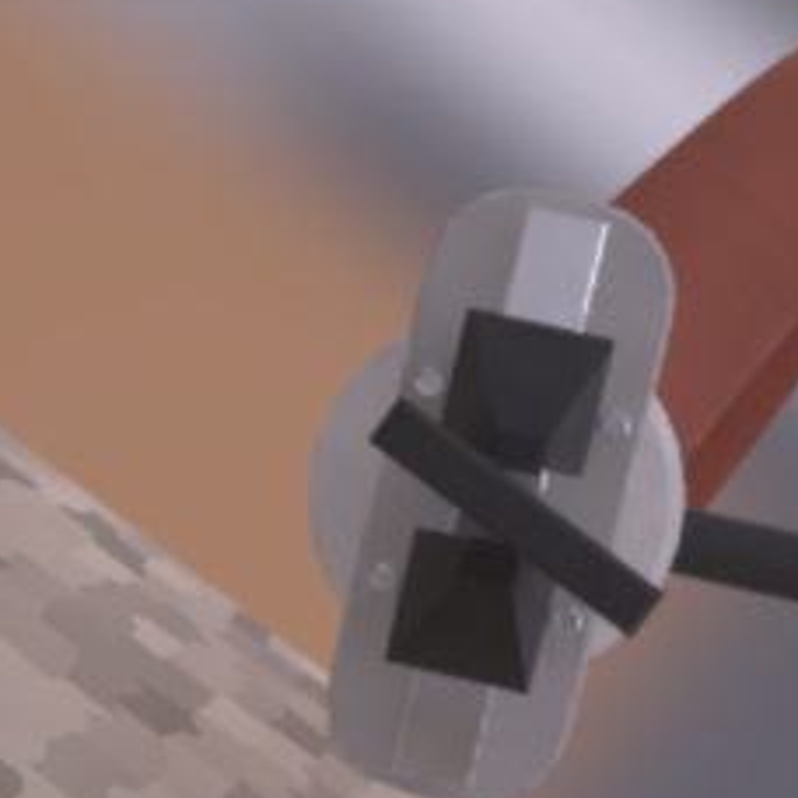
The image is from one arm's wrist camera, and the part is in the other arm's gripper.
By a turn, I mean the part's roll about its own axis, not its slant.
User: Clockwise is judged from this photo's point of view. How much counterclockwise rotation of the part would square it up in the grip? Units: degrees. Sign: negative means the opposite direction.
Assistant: 23.7

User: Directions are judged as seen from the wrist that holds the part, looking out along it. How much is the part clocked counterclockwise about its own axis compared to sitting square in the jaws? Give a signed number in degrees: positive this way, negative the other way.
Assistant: 23.7

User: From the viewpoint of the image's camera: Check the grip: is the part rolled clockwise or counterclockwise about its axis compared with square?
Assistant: Clockwise
